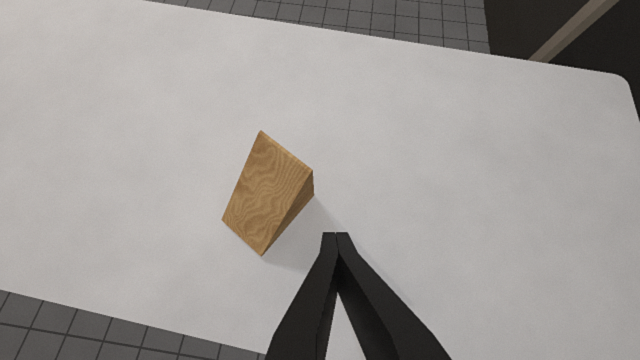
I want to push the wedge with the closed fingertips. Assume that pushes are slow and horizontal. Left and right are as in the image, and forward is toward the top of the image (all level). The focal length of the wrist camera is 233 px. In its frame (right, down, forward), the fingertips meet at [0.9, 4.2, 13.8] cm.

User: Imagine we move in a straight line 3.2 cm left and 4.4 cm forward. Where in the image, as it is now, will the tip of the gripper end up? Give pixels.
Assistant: [284, 180]

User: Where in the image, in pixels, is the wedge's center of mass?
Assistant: [272, 192]

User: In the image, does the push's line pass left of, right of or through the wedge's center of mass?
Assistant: Right of it

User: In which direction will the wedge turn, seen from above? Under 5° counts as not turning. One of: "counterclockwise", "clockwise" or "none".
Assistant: counterclockwise

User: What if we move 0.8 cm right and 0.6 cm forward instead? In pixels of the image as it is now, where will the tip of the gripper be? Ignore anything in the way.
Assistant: [348, 240]

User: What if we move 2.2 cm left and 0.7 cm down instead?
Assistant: [298, 250]

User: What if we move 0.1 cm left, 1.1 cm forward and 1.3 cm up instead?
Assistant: [334, 228]
